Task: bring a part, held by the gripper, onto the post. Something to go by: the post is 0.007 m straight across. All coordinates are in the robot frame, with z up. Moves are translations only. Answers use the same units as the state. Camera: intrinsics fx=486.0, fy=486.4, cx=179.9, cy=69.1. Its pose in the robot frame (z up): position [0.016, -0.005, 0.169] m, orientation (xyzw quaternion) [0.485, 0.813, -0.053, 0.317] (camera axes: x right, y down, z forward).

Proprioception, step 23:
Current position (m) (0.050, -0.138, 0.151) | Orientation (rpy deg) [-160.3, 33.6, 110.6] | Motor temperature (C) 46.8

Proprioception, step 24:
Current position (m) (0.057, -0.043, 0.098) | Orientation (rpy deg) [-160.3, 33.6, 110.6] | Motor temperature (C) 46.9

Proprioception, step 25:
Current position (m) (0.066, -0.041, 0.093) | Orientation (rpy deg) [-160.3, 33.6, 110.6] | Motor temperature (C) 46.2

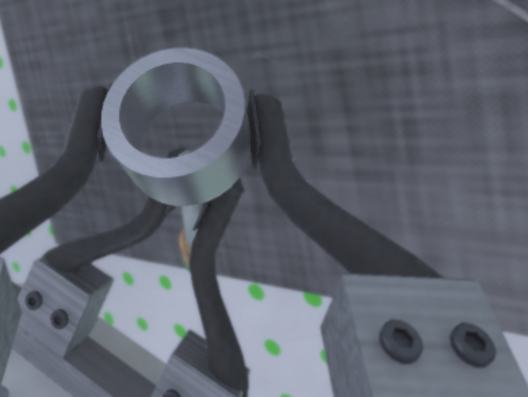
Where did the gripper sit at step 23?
(0.050, -0.138, 0.151)

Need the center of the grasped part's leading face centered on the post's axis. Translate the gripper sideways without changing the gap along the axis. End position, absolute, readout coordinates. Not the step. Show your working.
Now at (0.066, -0.041, 0.093)
Move by (0.001, 0.002, 0.001)
x: 0.066 + 0.001 = 0.067
y: -0.041 + 0.002 = -0.039
z: 0.093 + 0.001 = 0.094
Final answer: (0.067, -0.039, 0.094)
